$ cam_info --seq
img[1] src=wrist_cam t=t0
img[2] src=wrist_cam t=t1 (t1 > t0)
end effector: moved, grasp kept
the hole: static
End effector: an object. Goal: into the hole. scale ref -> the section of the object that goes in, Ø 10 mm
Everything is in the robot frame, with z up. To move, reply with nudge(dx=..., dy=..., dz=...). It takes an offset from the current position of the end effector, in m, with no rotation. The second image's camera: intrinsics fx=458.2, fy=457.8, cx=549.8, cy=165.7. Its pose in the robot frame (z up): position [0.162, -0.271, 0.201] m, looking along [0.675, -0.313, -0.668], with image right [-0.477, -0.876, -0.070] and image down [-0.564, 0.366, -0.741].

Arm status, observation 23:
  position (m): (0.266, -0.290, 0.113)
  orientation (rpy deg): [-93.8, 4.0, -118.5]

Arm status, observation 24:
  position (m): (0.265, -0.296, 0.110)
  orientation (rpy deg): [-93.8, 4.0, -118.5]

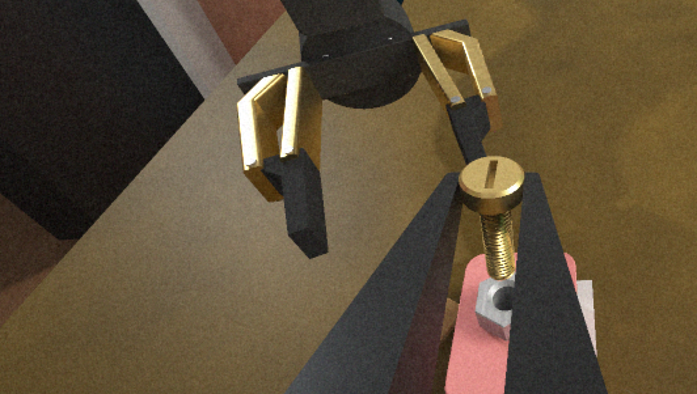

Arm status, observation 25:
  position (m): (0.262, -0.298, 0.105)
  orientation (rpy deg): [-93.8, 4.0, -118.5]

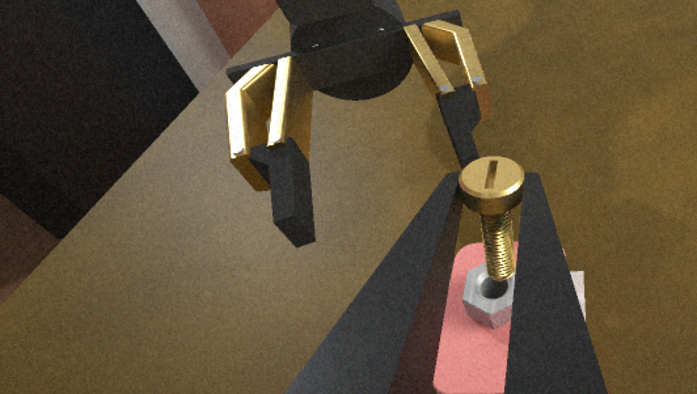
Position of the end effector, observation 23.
(0.266, -0.290, 0.113)
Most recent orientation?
[-93.8, 4.0, -118.5]
